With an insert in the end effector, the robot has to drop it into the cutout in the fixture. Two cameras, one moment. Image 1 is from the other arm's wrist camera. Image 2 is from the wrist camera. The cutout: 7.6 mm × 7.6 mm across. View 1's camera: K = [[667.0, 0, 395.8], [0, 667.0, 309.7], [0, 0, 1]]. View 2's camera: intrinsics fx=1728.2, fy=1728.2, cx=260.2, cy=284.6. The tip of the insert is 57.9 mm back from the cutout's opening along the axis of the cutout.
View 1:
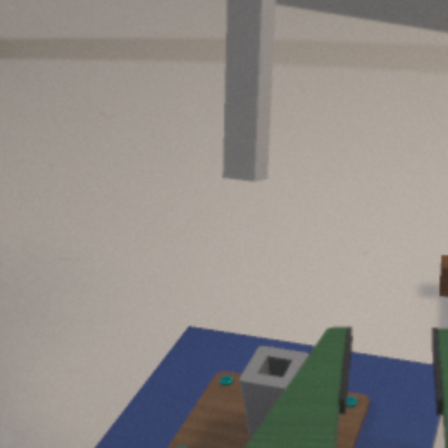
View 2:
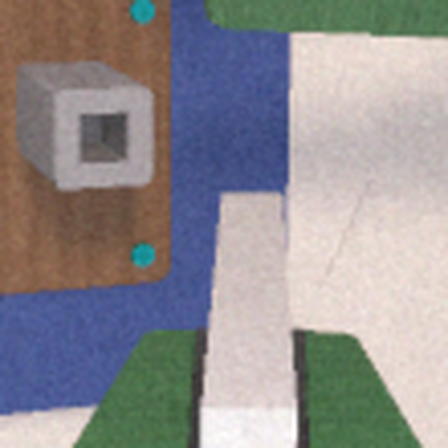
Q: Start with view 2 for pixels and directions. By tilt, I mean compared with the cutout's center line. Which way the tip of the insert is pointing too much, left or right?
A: It points too much to the right.
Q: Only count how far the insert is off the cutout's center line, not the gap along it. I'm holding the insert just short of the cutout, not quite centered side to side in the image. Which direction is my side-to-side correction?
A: Leftward.
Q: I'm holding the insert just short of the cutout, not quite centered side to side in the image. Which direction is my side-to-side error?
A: Rightward.
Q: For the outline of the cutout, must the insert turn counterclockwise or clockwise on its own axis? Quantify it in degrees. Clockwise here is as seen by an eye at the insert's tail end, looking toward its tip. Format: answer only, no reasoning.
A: 0.0°
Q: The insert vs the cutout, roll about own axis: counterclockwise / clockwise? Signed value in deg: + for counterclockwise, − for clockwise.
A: 0.0
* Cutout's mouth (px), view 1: [275, 366]
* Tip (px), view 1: [245, 178]
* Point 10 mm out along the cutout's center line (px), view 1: [271, 338]
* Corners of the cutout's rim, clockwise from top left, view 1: [267, 355], [292, 359], [283, 377], [256, 373]
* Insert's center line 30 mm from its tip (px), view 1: [250, 32]
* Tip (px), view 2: [251, 223]
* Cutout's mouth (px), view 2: [104, 138]
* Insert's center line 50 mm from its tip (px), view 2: [250, 341]
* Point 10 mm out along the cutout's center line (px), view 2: [121, 150]
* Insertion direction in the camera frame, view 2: [-0.34, -0.26, 0.90]
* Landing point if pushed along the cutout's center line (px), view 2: [124, 136]
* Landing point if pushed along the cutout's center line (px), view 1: [271, 374]
